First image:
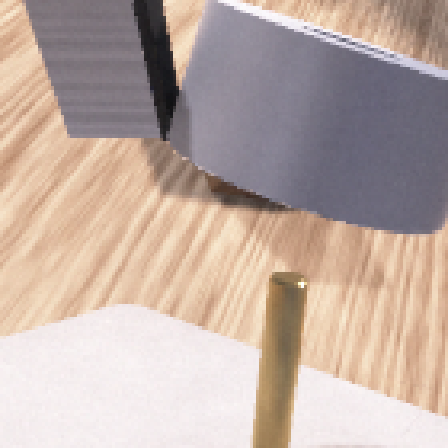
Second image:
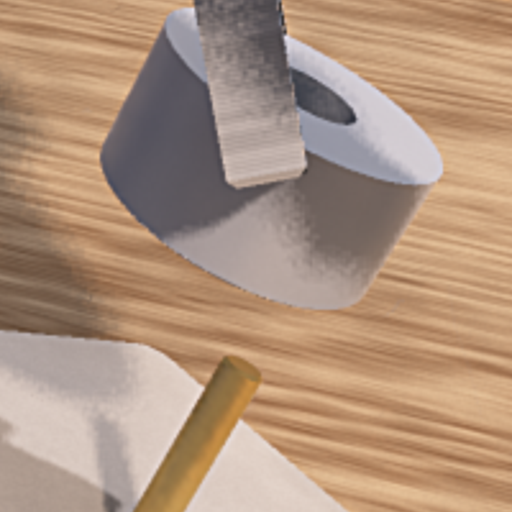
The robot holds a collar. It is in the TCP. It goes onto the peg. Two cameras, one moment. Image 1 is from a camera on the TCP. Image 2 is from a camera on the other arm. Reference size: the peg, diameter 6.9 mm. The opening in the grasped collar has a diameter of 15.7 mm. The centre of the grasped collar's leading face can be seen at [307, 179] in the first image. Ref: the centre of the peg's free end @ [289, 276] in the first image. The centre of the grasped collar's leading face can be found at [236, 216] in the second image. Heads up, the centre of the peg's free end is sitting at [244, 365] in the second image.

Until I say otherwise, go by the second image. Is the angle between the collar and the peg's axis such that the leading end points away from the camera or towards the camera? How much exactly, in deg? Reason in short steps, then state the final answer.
If it were straight, the collar would be seen about 79° from end-on
It's seen about 68° from end-on
Its tail end leans 79 - 68 = 11° towards the camera, so its leading end points away from the camera
Final answer: 11° away

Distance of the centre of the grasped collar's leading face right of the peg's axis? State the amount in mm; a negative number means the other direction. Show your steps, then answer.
Leading end at [236, 216], peg at [244, 365]
Gap along the axis ≈ 19.1 mm
Pushed straight on, it lands at [173, 327]
Its miss has a component of 81.0 px left
Scale that way ≈ 6.75 px/mm
Offset = 81.0 / 6.75 = 12.0 mm
Final answer: -12.0

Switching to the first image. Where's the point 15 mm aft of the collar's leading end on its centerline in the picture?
[338, 83]

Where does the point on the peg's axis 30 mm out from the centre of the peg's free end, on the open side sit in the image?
[308, 98]

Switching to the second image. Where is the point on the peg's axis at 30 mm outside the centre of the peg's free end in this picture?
[346, 192]

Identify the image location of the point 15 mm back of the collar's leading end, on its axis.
[285, 130]

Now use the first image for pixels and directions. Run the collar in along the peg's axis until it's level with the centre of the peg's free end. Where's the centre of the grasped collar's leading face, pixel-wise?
[293, 300]
